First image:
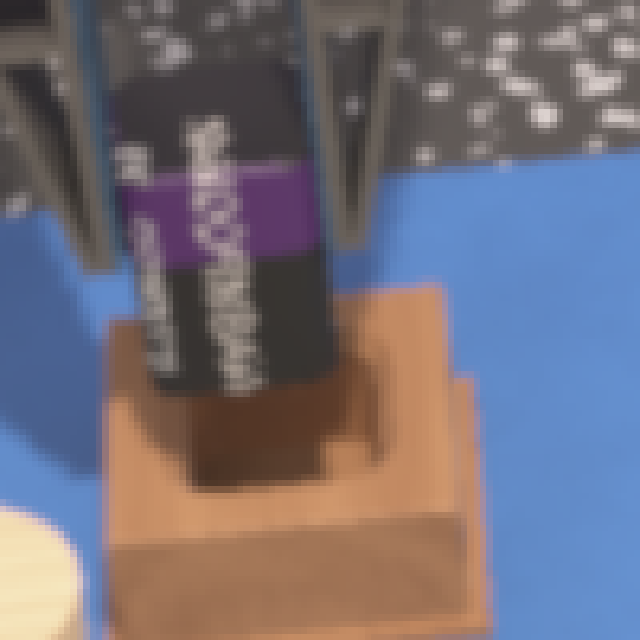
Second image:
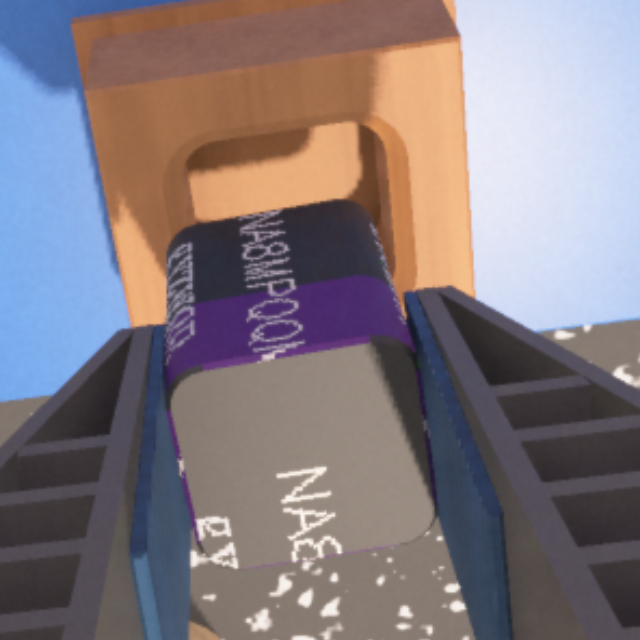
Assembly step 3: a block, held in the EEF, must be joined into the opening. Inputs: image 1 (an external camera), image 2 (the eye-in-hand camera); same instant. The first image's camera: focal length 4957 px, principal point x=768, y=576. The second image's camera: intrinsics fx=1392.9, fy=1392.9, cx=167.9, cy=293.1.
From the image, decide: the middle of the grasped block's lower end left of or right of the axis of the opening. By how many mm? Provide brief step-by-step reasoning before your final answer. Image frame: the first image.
Leading end at x=243, y=335, opening at x=277, y=409
Gap along the axis ≈ 11.9 mm
Pushed straight in, it lands at x=257, y=419
Its miss has a component of 21.2 px left
Scale that way ≈ 9.29 px/mm
Offset = 21.2 / 9.29 = 2.3 mm
=> 2.3 mm left
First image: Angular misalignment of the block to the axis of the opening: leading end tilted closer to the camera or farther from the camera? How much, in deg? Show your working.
Leading end at x=243, y=335
20 mm back along its center line: x=220, y=181
If it were straight, that would be at x=218, y=188
The difference has a component of 6.9 px farther from the camera
At about 5.94 px/mm, that's 6.9 / 5.94 = 1.2 mm
Its tail end leans asin(1.2 / 20) = 3° that way, so its leading end points closer to the camera
=> 3° closer
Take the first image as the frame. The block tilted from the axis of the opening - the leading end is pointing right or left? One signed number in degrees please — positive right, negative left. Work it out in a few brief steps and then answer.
Leading end at x=243, y=335
20 mm back along its center line: x=220, y=181
If it were straight, that would be at x=218, y=188
The difference has a component of 3.0 px right
At about 9.69 px/mm, that's 3.0 / 9.69 = 0.3 mm
Its tail end leans asin(0.3 / 20) = 1° that way, so its leading end points left
=> -1
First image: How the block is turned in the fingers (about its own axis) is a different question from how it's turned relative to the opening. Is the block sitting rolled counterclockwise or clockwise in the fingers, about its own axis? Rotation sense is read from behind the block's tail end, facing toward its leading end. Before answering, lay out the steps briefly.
Across its leading end, its midline runs from x=152, y=346 to x=334, y=325
Square in the fingers, that would run from x=152, y=344 to x=334, y=327
So it's rolled about 2° counterclockwise
=> counterclockwise
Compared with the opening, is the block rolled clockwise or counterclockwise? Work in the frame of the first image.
counterclockwise
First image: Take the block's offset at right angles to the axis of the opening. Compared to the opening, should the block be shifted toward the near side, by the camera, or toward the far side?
Toward the far side, 1.1 mm.
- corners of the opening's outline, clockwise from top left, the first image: x=178, y=355, x=372, y=335, x=379, y=464, x=179, y=485
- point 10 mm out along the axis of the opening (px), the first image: x=265, y=339
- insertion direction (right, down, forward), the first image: [0.06, 0.73, 0.68]
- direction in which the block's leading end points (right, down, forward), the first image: [0.05, 0.77, 0.64]
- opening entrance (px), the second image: x=292, y=232
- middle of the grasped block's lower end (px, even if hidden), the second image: x=280, y=302
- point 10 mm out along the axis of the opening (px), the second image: x=299, y=278
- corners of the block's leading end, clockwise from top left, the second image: x=165, y=231, x=365, y=195, x=390, y=370, x=201, y=402
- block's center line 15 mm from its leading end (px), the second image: x=292, y=379
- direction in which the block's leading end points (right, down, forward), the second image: [0.00, -0.45, 0.89]
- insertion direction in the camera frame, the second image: [0.00, -0.50, 0.87]
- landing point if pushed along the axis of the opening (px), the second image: x=273, y=245
